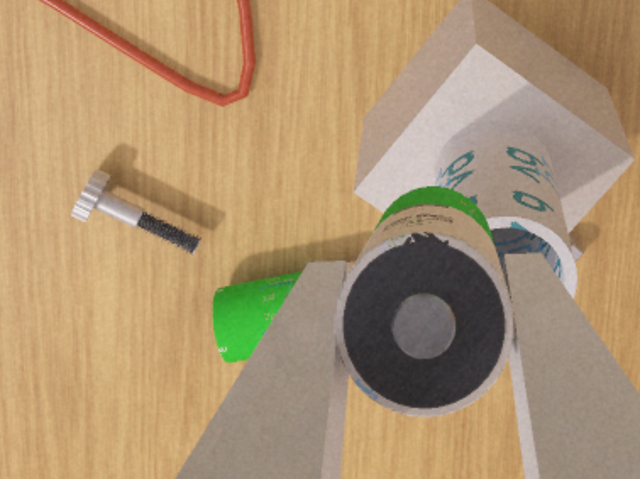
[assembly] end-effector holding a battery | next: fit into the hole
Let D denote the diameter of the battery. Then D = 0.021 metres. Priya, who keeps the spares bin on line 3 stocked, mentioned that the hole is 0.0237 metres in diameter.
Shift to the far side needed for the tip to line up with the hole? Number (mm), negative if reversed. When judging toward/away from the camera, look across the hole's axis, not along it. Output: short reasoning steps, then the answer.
Tip at (433, 245), hole at (505, 280)
Gap along the axis ≈ 21.8 mm
Pushed straight in, it lands at (433, 188)
Its miss has a component of 95.6 px to the near side
Scale that way ≈ 4.52 px/mm
Offset = 95.6 / 4.52 = 21.2 mm
Answer: 21.2

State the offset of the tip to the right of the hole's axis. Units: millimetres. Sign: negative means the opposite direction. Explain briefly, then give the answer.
Tip at (433, 245), hole at (505, 280)
Gap along the axis ≈ 21.8 mm
Pushed straight in, it lands at (433, 188)
Its miss has a component of 66.5 px left
Scale that way ≈ 5.05 px/mm
Offset = 66.5 / 5.05 = 13.2 mm
Answer: -13.2

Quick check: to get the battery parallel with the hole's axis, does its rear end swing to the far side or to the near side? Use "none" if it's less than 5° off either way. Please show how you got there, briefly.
Tip at (433, 245)
50 mm back along its center line: (427, 294)
If it were straight, that would be at (434, 435)
The difference has a component of 123.4 px to the near side
At about 6.44 px/mm, that's 123.4 / 6.44 = 19.2 mm
Its rear end leans asin(19.2 / 50) = 23° that way, so its tip points to the far side
Answer: Far side

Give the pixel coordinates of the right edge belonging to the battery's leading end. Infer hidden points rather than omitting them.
(492, 242)

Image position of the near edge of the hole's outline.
(502, 227)

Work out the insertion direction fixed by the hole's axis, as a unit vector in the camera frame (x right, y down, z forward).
[0.01, -0.28, 0.96]

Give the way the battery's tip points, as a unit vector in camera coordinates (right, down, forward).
[0.03, 0.11, 0.99]

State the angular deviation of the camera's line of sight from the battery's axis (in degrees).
7

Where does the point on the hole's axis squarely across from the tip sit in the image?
(513, 345)

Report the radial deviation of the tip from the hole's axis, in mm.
24.9
